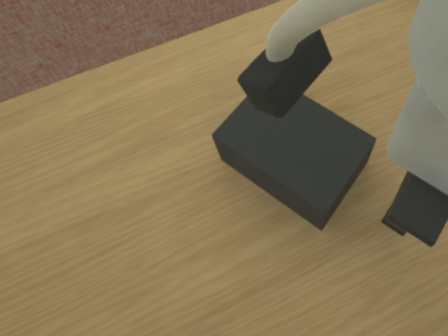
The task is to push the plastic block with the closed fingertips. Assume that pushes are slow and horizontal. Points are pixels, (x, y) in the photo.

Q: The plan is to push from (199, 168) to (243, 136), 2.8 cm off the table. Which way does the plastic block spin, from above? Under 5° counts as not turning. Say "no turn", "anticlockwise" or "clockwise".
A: clockwise
